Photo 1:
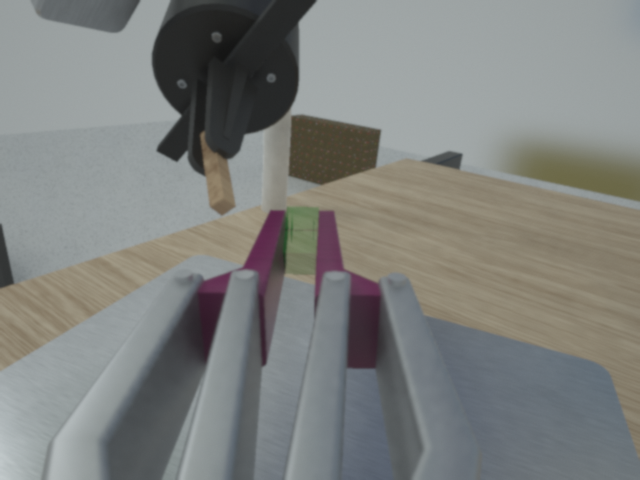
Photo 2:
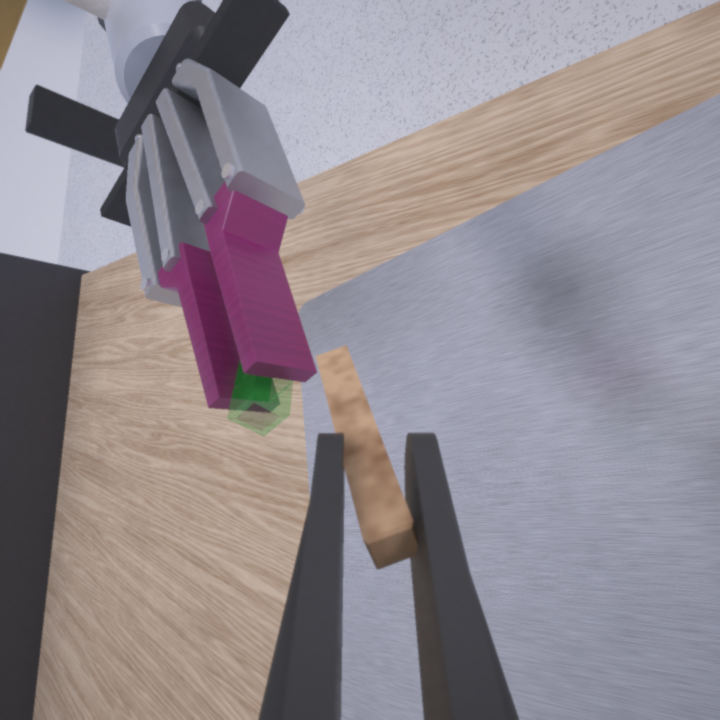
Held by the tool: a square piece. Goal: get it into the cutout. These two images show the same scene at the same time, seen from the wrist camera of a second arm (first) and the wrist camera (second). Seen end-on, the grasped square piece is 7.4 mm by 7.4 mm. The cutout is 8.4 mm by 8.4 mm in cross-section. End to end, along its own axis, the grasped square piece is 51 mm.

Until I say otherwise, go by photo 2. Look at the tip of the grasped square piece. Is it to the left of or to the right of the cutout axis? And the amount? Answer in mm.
17.6 mm right

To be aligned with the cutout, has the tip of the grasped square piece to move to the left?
Yes

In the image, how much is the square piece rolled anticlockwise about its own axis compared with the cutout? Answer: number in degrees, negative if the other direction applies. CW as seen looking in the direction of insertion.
-32.4

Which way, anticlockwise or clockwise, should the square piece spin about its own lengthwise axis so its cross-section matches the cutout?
Anticlockwise

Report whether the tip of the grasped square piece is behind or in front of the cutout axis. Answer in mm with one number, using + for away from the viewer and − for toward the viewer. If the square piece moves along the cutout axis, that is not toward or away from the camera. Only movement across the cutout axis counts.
-26.9

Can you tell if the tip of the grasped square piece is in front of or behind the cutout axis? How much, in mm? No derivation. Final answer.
26.9 mm in front

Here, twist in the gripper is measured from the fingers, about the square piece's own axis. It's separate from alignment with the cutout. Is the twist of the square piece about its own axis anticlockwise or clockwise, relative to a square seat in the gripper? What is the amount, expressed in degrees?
16.5° anticlockwise

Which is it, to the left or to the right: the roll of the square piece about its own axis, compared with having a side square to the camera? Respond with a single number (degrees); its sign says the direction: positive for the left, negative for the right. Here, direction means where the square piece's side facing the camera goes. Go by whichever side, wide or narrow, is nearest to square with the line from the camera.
2.8

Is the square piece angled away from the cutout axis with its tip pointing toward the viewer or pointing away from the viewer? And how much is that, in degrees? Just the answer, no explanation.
12.8° away

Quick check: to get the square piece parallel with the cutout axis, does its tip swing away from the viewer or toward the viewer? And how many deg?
12.8° toward

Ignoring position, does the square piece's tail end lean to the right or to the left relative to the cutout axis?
Right

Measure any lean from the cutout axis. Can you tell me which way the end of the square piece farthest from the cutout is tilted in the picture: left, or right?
Right

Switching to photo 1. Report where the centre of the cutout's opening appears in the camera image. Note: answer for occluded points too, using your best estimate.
[303, 217]

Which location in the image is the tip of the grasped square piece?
[223, 207]

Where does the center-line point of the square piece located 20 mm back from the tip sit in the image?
[218, 175]

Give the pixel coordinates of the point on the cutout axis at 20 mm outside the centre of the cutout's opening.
[305, 183]

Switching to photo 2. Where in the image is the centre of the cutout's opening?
[258, 417]

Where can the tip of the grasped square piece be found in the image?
[335, 362]

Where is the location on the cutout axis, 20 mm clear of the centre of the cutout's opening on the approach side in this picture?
[247, 482]

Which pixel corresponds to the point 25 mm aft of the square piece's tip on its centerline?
[357, 431]

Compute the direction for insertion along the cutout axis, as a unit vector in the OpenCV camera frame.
[-0.03, -0.68, 0.73]

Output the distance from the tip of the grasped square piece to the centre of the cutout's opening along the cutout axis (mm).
4.2

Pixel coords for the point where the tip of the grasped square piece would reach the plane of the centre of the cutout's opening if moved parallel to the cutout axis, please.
[335, 350]

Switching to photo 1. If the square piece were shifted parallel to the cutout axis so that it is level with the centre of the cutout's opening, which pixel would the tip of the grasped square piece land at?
[221, 215]
